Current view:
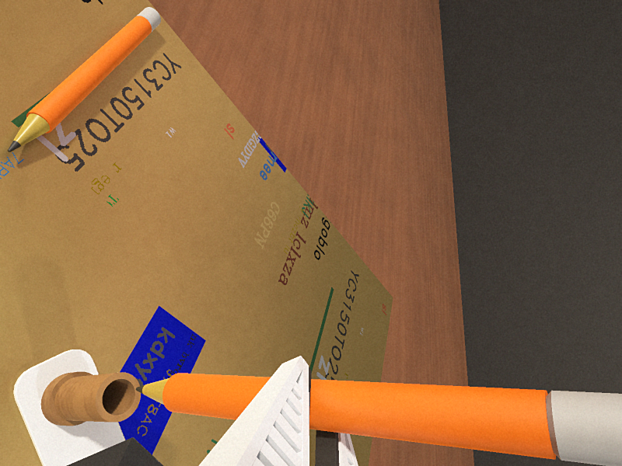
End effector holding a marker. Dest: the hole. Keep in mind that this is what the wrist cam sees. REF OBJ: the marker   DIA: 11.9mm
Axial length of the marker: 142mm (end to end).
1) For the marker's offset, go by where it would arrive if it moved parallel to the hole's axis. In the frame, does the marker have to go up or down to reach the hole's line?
It has to go down in the frame.

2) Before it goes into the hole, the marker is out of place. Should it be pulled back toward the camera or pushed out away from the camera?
Pushed out

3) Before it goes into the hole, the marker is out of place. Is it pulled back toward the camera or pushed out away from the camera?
Pulled back

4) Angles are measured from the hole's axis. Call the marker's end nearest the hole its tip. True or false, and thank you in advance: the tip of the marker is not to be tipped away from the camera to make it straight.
False

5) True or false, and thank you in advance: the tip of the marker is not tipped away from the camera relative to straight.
True

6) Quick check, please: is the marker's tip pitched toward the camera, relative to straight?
Yes

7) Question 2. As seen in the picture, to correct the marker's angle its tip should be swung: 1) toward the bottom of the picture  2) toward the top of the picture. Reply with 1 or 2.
1

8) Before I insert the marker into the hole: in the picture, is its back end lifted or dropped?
Dropped
